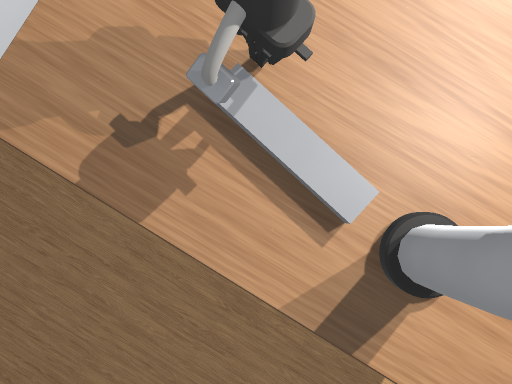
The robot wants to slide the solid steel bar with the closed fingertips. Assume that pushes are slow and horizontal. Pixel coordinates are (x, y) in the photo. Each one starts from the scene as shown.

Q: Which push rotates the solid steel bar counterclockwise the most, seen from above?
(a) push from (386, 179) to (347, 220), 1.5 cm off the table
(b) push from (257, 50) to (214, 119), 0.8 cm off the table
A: (b)

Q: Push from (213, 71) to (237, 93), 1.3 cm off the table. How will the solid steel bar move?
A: It slides along with almost no turn.

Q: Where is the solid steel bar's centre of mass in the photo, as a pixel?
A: (292, 144)

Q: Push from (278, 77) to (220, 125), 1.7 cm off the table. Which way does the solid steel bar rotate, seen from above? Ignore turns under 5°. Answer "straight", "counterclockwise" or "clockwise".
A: counterclockwise

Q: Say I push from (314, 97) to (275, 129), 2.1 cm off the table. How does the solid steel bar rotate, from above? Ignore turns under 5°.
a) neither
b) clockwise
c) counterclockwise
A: c

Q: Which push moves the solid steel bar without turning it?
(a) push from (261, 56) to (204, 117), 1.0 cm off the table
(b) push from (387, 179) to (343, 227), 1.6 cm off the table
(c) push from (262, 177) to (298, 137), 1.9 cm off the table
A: (c)
